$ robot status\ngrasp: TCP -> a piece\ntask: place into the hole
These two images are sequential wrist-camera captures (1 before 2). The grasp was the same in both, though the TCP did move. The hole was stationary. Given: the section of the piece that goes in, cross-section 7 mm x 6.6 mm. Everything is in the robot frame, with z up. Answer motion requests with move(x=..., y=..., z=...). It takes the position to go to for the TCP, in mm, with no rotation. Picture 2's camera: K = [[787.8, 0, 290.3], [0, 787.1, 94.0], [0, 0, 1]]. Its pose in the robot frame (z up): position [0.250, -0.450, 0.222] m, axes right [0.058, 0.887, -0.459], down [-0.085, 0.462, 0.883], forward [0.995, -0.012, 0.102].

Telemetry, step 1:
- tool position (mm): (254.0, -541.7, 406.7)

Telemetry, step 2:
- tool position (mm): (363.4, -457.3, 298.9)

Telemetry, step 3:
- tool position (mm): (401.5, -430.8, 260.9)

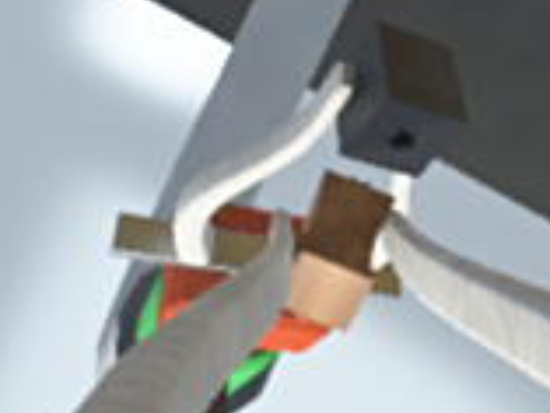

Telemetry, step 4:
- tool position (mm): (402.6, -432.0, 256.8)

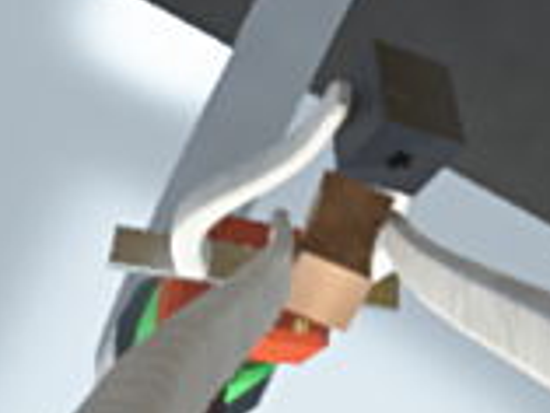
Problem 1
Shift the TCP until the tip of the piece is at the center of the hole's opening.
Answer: move(x=406.6, y=-426.3, z=248.2)
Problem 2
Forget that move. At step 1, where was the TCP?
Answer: (254.0, -541.7, 406.7)
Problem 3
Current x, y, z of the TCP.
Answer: (402.6, -432.0, 256.8)
